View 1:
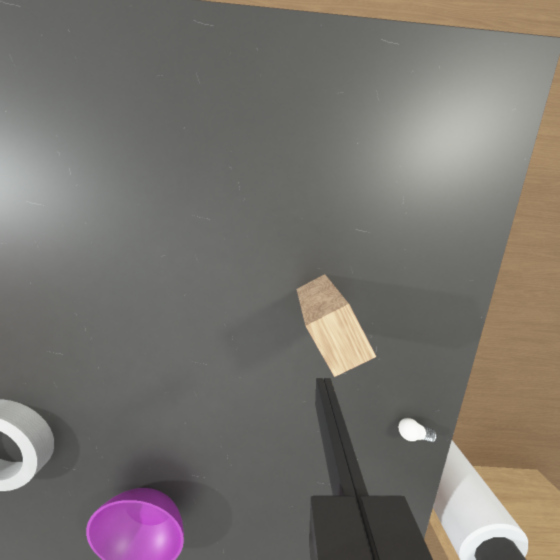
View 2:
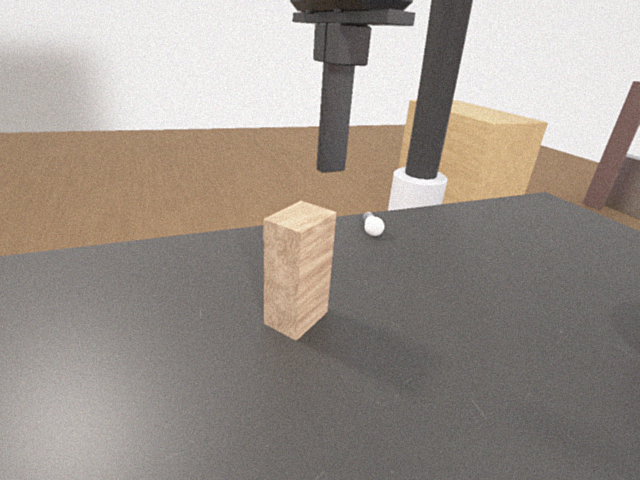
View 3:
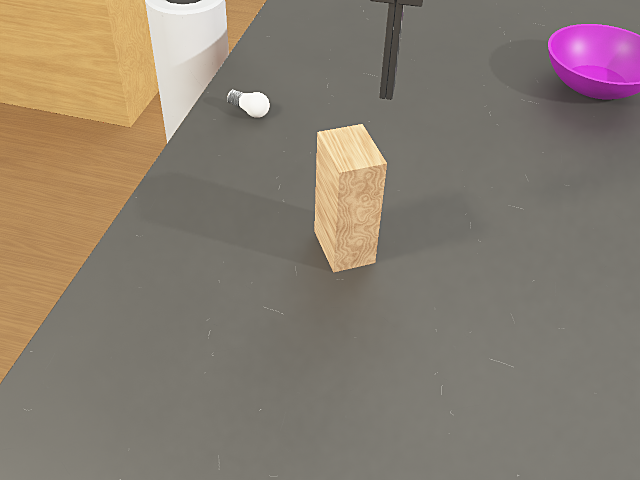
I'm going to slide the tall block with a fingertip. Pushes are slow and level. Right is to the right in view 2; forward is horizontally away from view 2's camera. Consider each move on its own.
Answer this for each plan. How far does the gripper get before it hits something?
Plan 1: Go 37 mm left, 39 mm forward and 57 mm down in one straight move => About 56 mm
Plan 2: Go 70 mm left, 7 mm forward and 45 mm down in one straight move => All the way
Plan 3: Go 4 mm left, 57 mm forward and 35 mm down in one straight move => All the way
